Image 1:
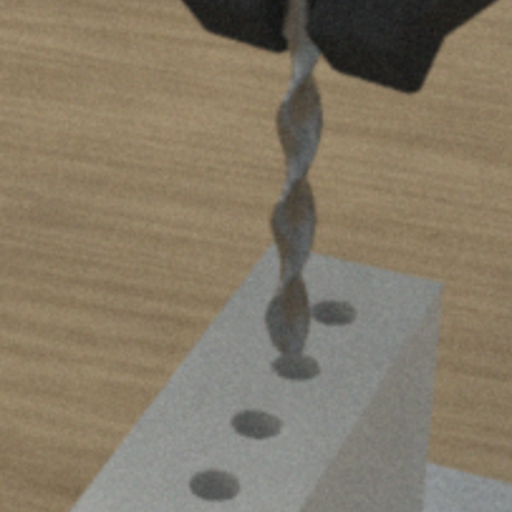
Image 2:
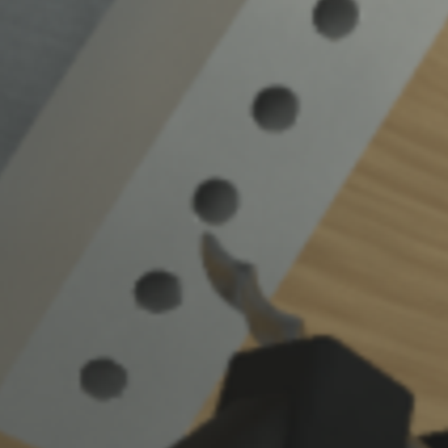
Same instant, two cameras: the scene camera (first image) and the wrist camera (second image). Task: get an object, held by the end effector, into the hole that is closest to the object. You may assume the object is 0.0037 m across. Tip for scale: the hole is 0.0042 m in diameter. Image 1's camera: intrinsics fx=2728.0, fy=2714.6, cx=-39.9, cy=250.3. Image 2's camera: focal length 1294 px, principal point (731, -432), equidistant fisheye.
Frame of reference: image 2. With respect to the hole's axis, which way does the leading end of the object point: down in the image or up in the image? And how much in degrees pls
0°
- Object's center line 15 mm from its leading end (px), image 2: (284, 336)
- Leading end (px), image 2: (213, 251)
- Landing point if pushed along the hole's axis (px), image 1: (281, 411)
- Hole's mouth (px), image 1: (257, 423)
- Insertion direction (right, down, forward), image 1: [0.01, 0.85, 0.52]
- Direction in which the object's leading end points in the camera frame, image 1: [0.01, 0.85, 0.52]
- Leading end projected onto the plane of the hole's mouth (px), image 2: (188, 219)
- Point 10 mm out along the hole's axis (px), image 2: (257, 249)
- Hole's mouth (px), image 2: (216, 202)
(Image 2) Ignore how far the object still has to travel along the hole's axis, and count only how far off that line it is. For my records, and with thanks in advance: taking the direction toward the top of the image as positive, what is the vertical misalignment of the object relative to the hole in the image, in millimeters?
-1.2 mm
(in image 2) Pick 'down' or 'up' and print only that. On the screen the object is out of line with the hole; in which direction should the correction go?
up
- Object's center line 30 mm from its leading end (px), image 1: (304, 27)
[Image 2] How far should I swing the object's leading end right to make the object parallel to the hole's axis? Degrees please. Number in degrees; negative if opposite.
0
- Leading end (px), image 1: (285, 347)
